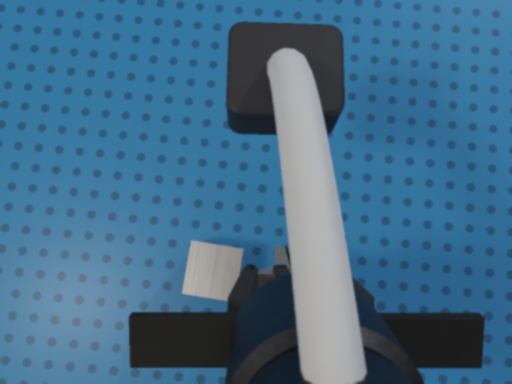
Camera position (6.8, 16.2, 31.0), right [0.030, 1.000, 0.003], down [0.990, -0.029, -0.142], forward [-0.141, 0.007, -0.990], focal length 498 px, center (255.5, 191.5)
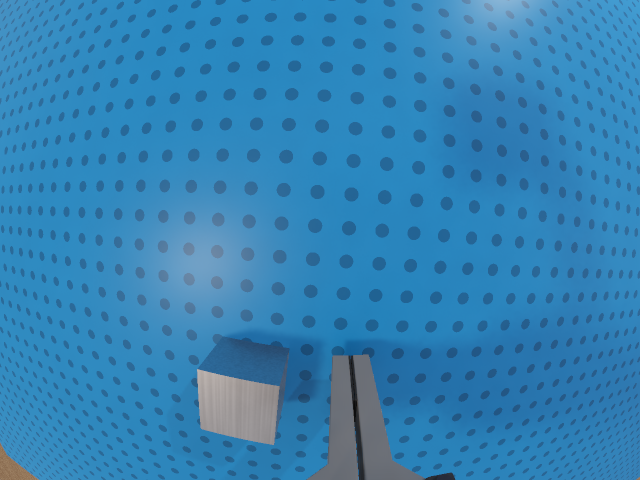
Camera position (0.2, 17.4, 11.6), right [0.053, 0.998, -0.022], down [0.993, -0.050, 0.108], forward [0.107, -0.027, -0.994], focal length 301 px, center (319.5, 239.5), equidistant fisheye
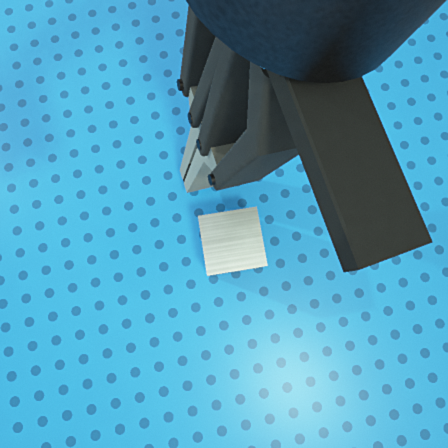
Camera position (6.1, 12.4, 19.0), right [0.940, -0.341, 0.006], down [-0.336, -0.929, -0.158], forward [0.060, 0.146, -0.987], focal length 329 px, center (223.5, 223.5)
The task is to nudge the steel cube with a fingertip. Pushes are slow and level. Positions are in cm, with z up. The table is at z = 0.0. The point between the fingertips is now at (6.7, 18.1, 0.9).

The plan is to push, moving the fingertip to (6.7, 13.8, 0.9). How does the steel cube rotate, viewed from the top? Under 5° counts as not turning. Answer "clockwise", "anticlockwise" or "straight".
anticlockwise
